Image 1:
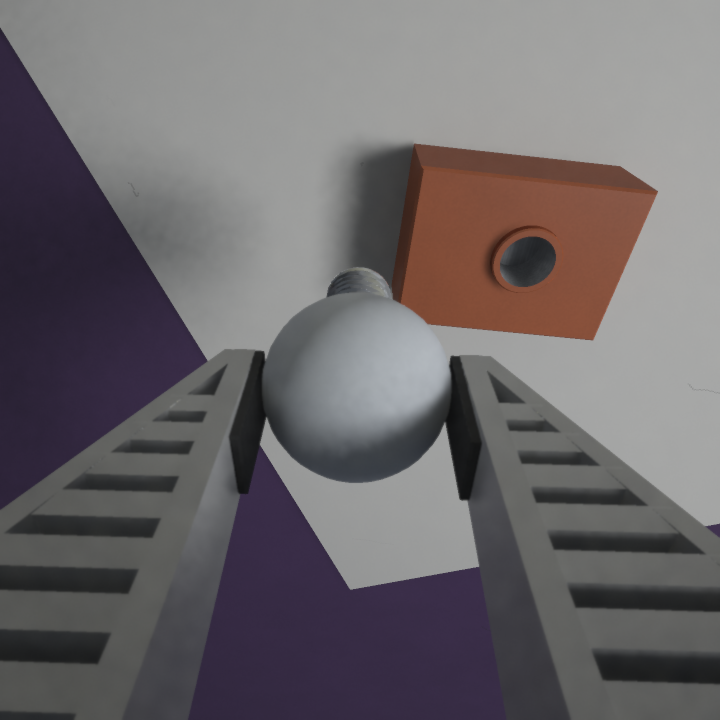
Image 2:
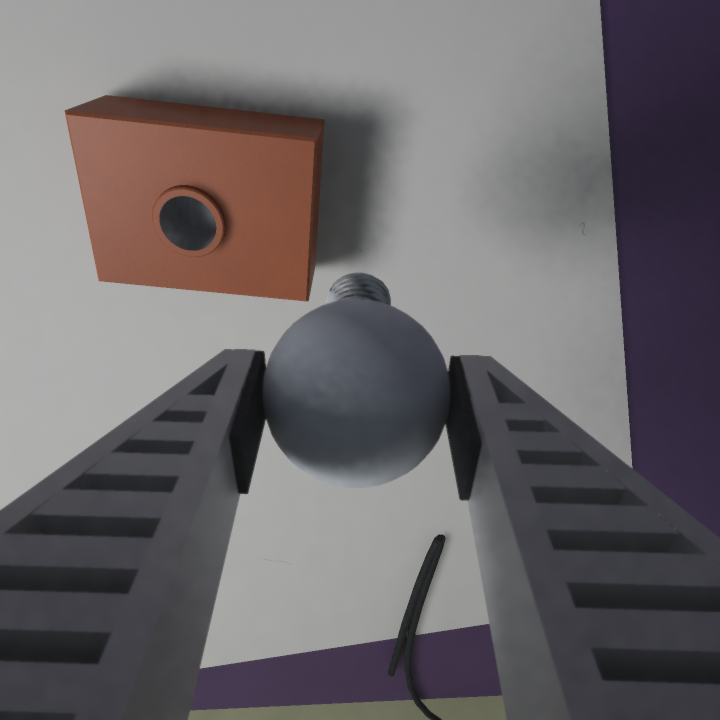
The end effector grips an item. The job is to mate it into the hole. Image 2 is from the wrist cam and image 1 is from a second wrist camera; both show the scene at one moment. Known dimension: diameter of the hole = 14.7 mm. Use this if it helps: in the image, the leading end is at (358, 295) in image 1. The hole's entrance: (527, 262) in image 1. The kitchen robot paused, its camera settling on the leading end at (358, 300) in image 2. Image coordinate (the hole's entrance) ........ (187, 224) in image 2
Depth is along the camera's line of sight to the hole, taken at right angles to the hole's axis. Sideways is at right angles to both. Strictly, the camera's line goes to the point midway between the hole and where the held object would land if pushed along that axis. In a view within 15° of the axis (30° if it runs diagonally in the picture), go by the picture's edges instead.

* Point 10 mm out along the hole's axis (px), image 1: (537, 279)
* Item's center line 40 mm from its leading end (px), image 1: (355, 419)
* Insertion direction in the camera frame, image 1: [0.02, -0.57, 0.82]
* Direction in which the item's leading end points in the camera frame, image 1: [0.02, -0.57, 0.82]
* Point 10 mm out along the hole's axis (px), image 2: (176, 238)
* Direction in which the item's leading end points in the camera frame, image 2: [0.02, -0.57, 0.82]
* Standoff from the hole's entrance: 3.0 cm
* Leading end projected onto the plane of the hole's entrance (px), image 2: (360, 245)
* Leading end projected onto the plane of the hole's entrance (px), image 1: (360, 241)
